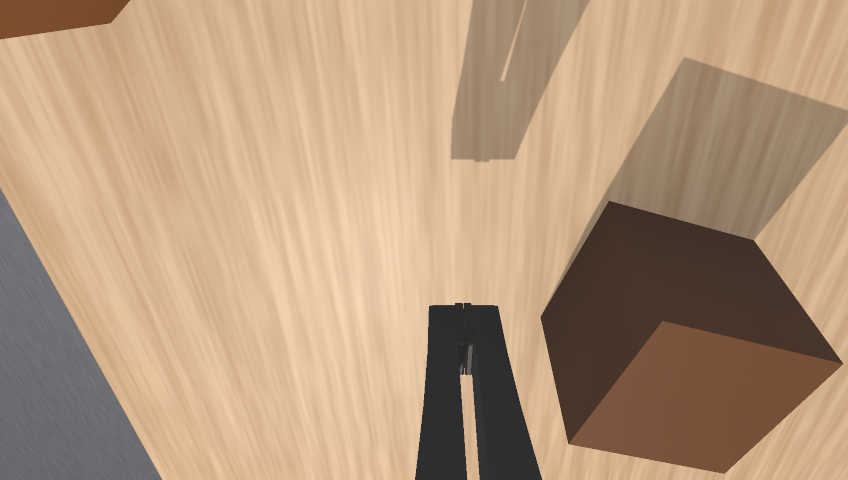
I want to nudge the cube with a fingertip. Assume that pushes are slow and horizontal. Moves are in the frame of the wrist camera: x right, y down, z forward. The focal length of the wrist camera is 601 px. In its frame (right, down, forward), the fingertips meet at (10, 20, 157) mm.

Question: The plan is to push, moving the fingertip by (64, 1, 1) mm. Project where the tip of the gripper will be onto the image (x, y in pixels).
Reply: (706, 322)

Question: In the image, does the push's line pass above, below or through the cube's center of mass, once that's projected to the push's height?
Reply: Above it

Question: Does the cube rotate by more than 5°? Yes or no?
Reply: Yes

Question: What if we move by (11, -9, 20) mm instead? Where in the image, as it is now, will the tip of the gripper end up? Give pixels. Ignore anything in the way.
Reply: (494, 276)
